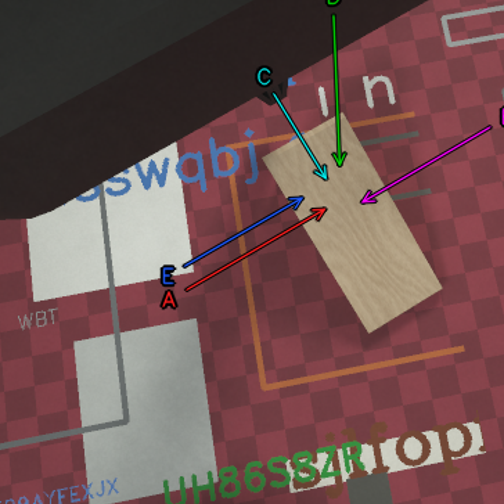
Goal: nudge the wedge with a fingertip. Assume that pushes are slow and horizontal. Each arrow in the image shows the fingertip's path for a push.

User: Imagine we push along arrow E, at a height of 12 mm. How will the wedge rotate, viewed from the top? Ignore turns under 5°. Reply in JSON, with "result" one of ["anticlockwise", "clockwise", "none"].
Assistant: {"result": "clockwise"}
